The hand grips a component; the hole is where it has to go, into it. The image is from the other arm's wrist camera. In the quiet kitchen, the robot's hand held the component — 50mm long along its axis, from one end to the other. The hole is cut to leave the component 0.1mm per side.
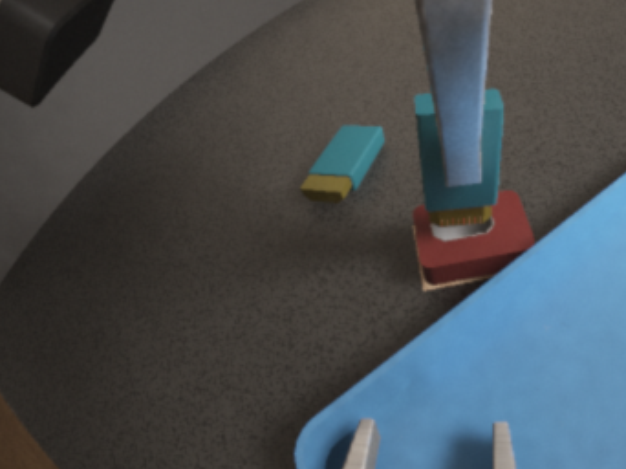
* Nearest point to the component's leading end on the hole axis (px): (462, 215)
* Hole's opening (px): (463, 227)

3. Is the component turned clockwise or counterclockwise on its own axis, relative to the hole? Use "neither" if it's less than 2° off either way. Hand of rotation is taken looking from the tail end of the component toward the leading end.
Clockwise

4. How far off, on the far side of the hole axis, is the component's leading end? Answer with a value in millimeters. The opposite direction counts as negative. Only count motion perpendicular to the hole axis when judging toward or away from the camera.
-0.9
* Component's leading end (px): (460, 217)
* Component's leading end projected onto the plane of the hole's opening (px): (461, 230)

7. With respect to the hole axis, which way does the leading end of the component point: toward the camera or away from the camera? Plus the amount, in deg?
0°

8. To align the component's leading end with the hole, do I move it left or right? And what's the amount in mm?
0.9 mm right

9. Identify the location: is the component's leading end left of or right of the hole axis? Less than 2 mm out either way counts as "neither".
neither
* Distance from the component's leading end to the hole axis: 1.3 mm
